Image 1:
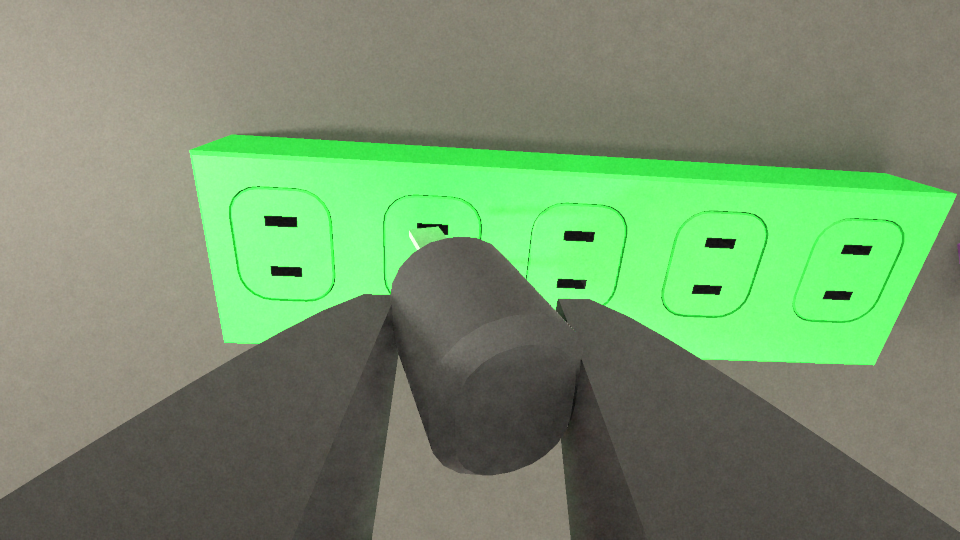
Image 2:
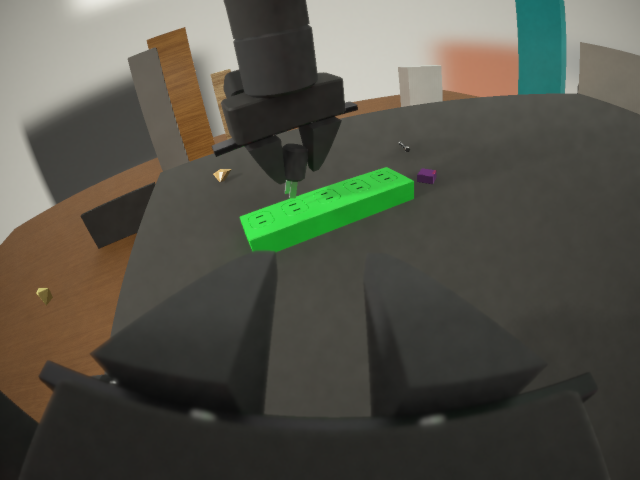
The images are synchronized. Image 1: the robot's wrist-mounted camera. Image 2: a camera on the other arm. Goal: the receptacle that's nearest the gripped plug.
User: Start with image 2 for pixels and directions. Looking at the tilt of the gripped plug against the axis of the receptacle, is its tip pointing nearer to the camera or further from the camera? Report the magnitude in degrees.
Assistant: Nearer, 3°
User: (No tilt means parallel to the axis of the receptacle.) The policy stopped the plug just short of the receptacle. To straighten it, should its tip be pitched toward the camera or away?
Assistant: Its tip should be pitched away from the camera.
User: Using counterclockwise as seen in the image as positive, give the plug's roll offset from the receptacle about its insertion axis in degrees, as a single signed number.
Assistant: 2
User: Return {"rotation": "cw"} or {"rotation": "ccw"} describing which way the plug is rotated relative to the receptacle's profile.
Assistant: {"rotation": "ccw"}
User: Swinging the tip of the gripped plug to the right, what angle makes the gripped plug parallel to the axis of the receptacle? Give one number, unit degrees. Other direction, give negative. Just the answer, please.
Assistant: 18
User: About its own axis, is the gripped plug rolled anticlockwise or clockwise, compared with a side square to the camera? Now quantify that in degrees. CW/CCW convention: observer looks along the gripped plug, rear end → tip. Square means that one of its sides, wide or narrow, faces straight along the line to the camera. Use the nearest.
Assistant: Hard to tell from this view: somewhere between 16° anticlockwise and 48° anticlockwise. I'd look again from closer, or from another side.
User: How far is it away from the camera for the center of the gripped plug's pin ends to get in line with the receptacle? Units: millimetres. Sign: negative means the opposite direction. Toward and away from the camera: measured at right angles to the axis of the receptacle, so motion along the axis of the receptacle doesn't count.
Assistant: -3.4
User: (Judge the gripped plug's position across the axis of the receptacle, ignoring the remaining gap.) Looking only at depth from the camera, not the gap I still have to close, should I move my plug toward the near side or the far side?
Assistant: Toward the near side.
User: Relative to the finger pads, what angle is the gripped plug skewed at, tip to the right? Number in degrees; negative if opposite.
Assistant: -20
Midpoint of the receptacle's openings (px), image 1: (432, 253)
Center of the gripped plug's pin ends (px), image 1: (423, 258)
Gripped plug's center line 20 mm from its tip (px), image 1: (451, 303)
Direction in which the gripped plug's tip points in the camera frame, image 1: [-0.34, -0.43, 0.84]
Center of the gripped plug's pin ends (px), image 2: (289, 195)
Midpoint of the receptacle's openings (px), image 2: (294, 207)
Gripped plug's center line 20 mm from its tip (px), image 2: (292, 176)
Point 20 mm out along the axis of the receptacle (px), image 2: (290, 188)
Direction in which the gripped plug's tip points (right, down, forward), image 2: [-0.15, 0.87, 0.48]
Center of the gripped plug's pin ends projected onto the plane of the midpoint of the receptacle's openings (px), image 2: (292, 206)
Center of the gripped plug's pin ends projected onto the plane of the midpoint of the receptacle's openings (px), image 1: (427, 239)
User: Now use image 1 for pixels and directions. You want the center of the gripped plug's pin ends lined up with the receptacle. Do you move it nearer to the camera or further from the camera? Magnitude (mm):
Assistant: Further, 3.6 mm
